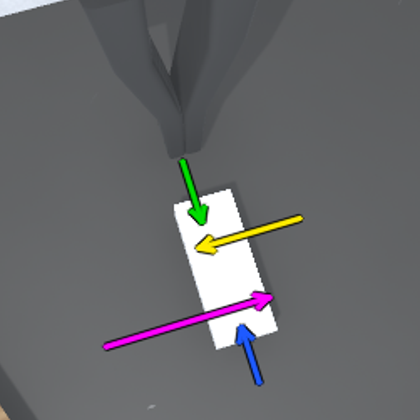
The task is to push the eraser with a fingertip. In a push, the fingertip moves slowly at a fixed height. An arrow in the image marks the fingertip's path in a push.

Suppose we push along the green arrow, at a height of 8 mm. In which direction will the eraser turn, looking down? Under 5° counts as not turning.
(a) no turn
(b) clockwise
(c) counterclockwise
a
